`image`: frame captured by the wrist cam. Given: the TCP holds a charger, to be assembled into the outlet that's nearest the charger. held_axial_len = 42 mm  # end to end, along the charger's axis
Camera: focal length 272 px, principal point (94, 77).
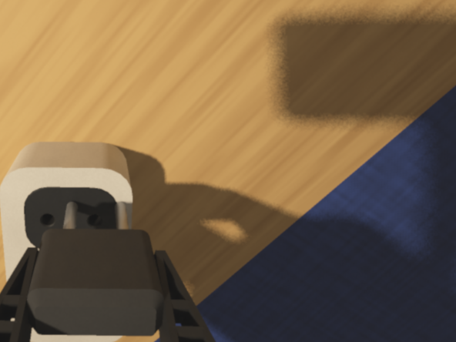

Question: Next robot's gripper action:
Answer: Move the charger 10 mm left and 8 mm to the far side. Then slide it straight in.

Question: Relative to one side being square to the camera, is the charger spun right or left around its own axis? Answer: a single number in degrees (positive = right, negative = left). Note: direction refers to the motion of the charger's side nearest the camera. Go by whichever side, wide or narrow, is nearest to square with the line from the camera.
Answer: 0
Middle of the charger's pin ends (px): (96, 205)
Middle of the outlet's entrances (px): (71, 220)
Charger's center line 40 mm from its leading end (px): (95, 314)
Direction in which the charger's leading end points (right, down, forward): [0.01, -0.23, 0.97]
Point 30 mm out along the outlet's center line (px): (60, 294)
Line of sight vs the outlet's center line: 41°

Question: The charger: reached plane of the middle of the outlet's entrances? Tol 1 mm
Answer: Yes
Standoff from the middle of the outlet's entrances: 0 mm
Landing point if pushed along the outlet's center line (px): (96, 205)
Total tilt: 1°
